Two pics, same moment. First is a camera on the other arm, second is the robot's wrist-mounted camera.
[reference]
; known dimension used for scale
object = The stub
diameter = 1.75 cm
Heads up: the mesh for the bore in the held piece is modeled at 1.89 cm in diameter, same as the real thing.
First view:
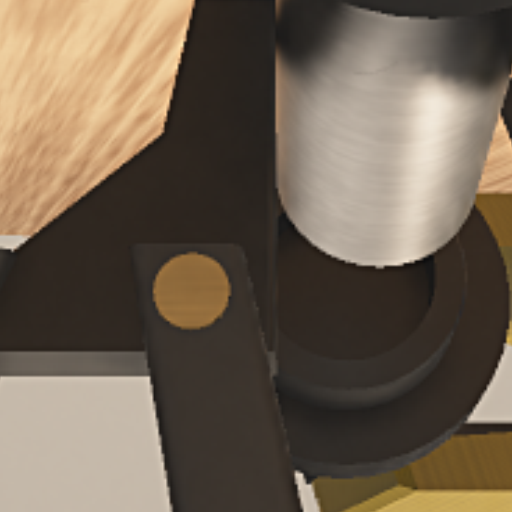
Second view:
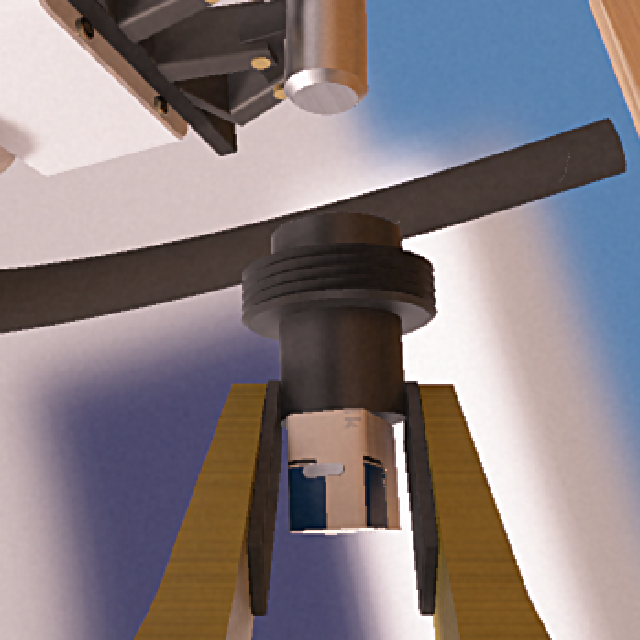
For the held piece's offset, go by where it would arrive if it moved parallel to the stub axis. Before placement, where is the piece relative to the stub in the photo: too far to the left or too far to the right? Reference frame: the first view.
It's too far to the left.
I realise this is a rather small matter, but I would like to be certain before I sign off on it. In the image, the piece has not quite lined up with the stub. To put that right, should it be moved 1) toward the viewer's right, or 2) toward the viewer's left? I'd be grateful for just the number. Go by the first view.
1
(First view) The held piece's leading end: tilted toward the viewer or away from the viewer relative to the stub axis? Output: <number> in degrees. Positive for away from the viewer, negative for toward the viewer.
-2.0
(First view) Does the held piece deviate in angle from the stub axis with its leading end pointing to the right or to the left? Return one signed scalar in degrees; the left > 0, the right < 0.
-1.0
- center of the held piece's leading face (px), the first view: (346, 272)
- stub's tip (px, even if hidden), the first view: (375, 179)
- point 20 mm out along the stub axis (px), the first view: (364, 257)
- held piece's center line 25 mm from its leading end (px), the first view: (335, 334)
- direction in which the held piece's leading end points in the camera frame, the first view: [0.01, -0.44, -0.90]
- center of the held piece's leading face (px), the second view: (336, 236)
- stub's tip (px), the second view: (325, 99)
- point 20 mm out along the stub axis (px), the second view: (324, 186)
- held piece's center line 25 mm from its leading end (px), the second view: (341, 363)
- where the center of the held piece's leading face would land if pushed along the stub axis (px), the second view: (337, 100)
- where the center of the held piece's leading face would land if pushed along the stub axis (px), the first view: (359, 157)
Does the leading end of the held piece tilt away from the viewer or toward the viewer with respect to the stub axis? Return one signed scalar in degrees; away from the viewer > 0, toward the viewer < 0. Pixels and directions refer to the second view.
0.0
